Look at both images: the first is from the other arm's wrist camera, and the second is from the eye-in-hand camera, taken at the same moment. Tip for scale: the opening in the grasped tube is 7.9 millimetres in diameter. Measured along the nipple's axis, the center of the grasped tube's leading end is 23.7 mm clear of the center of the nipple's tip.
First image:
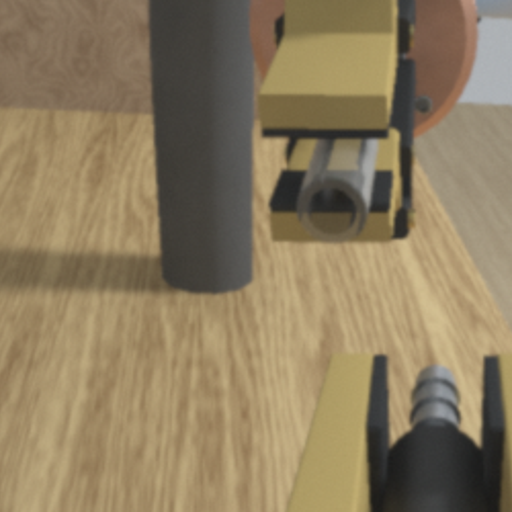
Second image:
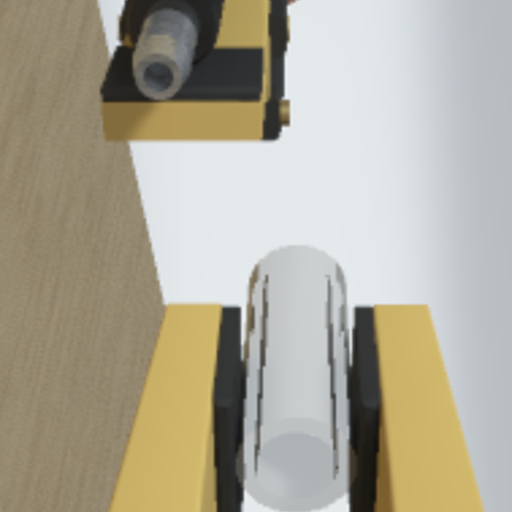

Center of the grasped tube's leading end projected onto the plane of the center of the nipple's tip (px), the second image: [297, 200]
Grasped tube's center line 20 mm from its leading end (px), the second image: [296, 380]
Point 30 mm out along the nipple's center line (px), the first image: [435, 293]
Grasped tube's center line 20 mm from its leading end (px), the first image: [342, 169]
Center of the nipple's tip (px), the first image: [435, 381]
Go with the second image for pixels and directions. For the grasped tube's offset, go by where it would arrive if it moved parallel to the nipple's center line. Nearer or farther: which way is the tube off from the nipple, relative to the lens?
Farther
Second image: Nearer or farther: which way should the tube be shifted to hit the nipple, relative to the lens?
Nearer
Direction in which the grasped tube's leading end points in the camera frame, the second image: [0.02, -0.58, 0.82]
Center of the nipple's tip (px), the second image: [158, 77]
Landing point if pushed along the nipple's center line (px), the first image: [317, 275]
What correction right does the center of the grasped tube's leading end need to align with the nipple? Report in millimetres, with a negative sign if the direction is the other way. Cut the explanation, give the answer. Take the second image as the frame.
-19.6
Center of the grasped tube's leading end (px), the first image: [332, 211]
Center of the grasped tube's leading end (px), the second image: [297, 287]
